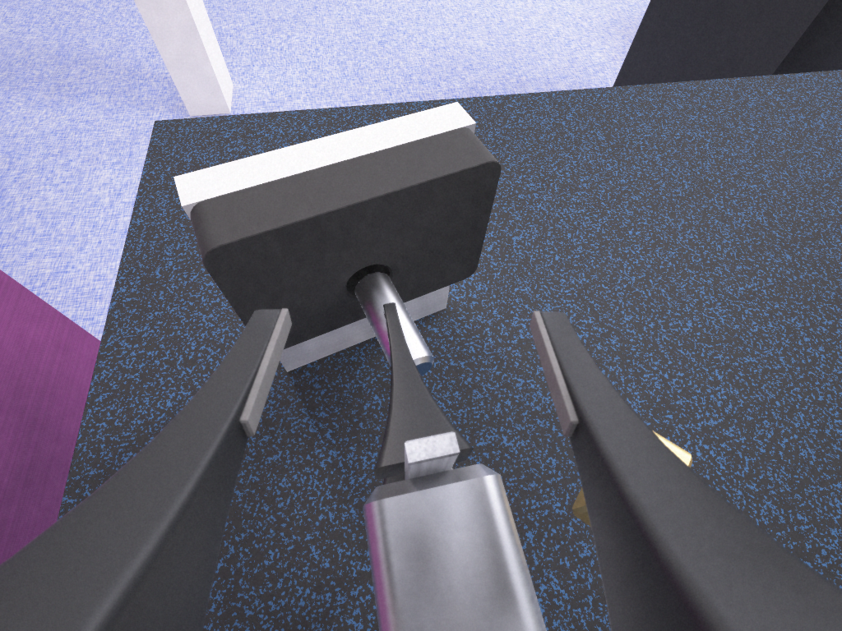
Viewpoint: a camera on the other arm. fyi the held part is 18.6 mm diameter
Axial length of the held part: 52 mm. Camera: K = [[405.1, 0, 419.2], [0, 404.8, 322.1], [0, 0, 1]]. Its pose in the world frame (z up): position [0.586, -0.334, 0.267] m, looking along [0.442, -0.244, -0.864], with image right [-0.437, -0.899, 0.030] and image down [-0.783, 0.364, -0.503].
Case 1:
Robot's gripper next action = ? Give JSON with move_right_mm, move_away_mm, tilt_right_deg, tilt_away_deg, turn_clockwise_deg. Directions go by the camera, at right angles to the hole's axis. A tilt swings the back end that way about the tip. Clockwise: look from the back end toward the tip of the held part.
{"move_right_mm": -0.6, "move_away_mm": 1.2, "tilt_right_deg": 0, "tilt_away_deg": 0, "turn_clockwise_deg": 0}
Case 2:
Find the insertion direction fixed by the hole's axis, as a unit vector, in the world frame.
[1.00, 0.00, 0.00]
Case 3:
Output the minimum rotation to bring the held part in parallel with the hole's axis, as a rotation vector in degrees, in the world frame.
[0, 0, 0]
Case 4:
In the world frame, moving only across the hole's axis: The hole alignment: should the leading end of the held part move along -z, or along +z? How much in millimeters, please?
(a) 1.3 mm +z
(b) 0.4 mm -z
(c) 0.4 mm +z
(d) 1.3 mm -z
d
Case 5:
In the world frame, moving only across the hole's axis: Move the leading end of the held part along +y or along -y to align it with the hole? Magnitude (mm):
+y, 0.3 mm
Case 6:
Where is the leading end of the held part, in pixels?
(370, 282)
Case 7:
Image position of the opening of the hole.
(369, 282)
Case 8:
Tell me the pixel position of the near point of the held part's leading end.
(366, 275)
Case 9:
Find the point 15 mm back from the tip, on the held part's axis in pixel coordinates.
(383, 306)
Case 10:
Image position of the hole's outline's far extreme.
(375, 293)
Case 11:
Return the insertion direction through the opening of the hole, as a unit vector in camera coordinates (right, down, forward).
[-0.44, -0.78, 0.44]
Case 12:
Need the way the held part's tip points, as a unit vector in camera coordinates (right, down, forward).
[-0.44, -0.78, 0.45]
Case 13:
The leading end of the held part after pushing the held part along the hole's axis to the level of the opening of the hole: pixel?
(369, 280)
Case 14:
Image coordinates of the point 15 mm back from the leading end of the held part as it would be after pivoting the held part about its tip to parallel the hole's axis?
(383, 306)
